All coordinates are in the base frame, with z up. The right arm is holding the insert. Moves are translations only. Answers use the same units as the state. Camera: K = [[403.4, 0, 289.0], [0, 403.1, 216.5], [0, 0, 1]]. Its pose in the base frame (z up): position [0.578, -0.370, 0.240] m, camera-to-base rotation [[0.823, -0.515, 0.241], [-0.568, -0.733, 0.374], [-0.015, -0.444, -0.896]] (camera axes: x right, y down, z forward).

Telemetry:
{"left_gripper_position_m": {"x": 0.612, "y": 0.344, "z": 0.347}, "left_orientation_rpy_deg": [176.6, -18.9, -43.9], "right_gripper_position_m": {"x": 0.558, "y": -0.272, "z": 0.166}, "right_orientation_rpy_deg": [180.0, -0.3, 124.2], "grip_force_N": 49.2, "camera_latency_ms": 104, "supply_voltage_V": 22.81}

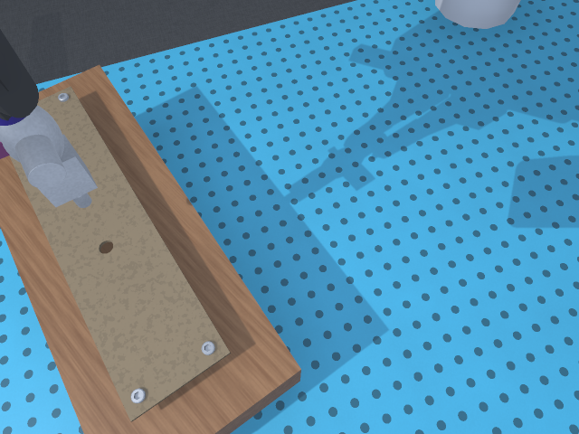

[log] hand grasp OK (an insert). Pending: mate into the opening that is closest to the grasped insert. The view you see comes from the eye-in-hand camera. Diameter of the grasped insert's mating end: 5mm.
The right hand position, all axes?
{"x": 0.558, "y": -0.272, "z": 0.166}
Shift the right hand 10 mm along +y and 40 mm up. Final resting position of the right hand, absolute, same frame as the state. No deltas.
{"x": 0.558, "y": -0.262, "z": 0.206}
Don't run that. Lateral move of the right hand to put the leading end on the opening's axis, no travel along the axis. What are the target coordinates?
{"x": 0.553, "y": -0.276, "z": 0.166}
